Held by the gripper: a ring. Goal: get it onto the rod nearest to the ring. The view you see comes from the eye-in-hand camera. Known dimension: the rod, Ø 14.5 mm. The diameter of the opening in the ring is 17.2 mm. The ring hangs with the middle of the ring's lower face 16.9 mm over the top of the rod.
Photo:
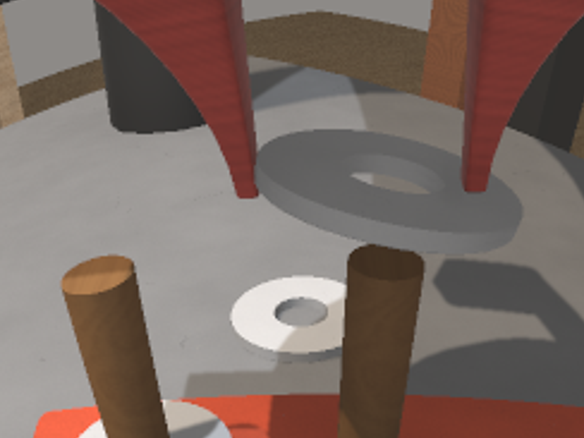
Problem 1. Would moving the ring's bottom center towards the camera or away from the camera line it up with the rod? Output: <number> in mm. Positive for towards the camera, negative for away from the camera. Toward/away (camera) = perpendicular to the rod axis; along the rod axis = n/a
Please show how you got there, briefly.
Bottom at (387, 192), rod at (386, 261)
Gap along the axis ≈ 16.9 mm
Pushed straight on, it lands at (379, 272)
Its miss has a component of 11.5 px towards the camera
Scale that way ≈ 2.6 px/mm
Offset = 11.5 / 2.6 = 4.4 mm
So: -4.4
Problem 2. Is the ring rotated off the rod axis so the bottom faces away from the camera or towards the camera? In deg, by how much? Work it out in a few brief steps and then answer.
Bottom at (387, 192)
10 mm back along its center line: (401, 141)
If it were straight, that would be at (393, 141)
The difference has a component of 0.8 px away from the camera
At about 1.94 px/mm, that's 0.8 / 1.94 = 0.4 mm
Its upper end leans asin(0.4 / 10) = 2° that way, so its bottom points towards the camera
So: towards, 2°
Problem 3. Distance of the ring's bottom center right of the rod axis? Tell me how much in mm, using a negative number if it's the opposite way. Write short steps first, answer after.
Bottom at (387, 192), rod at (386, 261)
Gap along the axis ≈ 16.9 mm
Pushed straight on, it lands at (379, 272)
Its miss has a component of 5.7 px left
Scale that way ≈ 5.47 px/mm
Offset = 5.7 / 5.47 = 1.0 mm
So: -1.0
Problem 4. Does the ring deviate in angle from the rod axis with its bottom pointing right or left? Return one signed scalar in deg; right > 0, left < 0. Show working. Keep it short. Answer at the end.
Bottom at (387, 192)
10 mm back along its center line: (401, 141)
If it were straight, that would be at (393, 141)
The difference has a component of 8.3 px right
At about 6.37 px/mm, that's 8.3 / 6.37 = 1.3 mm
Its upper end leans asin(1.3 / 10) = 7° that way, so its bottom points left
So: -7
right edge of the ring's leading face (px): (514, 225)
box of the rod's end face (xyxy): [347, 243, 425, 280]
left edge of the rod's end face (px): (347, 257)
